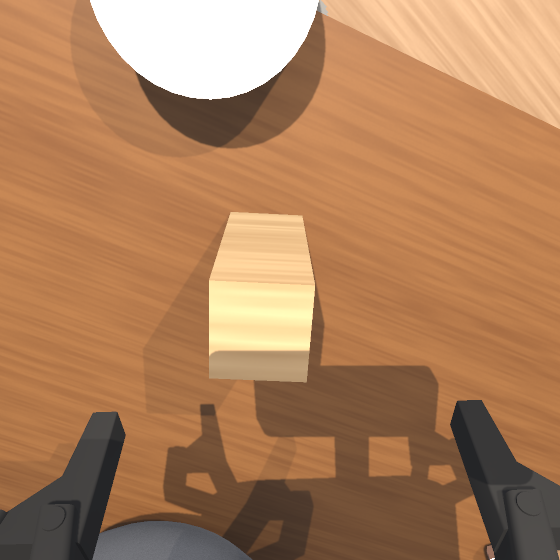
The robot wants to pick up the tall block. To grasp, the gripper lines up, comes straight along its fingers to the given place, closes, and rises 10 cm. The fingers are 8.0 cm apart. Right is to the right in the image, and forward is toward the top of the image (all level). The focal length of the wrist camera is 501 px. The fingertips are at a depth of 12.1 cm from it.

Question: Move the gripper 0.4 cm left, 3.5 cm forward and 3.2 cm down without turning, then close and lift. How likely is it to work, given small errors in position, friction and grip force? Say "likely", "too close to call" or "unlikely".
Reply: too close to call

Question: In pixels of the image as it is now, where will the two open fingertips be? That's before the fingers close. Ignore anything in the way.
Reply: (125, 244) and (418, 234)

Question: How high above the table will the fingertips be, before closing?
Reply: 5.1 cm
